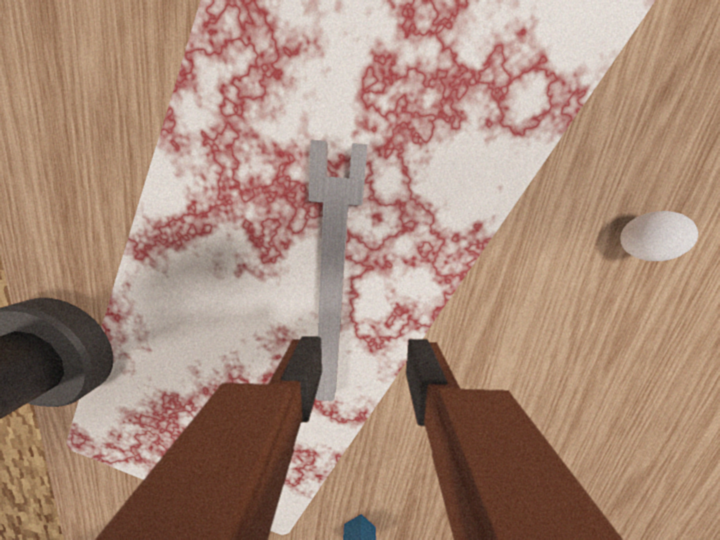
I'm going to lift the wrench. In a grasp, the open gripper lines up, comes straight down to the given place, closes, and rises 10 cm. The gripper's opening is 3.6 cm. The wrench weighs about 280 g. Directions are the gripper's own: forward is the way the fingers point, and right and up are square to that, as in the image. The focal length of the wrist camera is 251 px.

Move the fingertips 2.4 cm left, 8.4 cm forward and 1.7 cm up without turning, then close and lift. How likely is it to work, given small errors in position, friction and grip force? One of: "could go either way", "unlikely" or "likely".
likely
